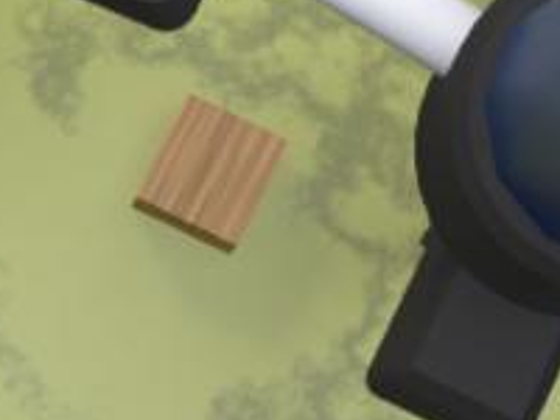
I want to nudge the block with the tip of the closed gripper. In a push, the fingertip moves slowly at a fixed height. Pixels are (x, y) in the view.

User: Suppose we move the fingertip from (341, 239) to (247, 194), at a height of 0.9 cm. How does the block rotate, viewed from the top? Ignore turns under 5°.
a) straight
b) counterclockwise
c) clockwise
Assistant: a
